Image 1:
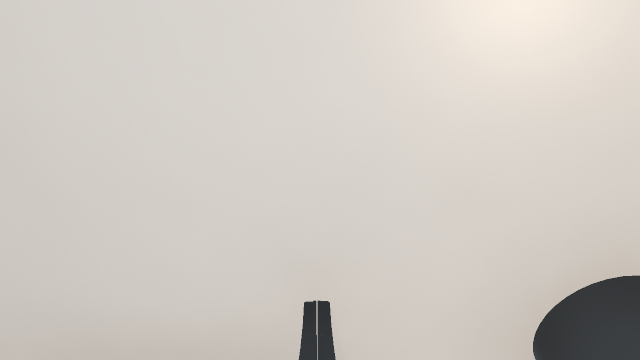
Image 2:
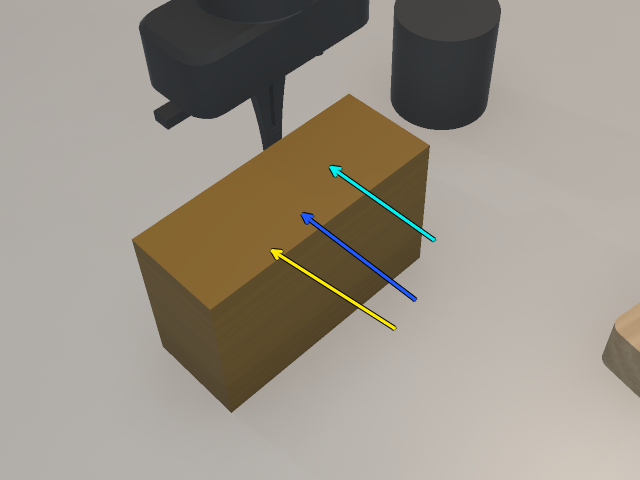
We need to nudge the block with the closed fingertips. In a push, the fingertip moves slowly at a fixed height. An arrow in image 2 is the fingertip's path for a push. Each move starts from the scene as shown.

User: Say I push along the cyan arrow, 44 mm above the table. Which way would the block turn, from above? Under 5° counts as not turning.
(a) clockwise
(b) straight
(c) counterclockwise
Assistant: c

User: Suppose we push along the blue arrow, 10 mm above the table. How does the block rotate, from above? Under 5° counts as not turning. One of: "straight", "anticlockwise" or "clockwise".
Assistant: anticlockwise
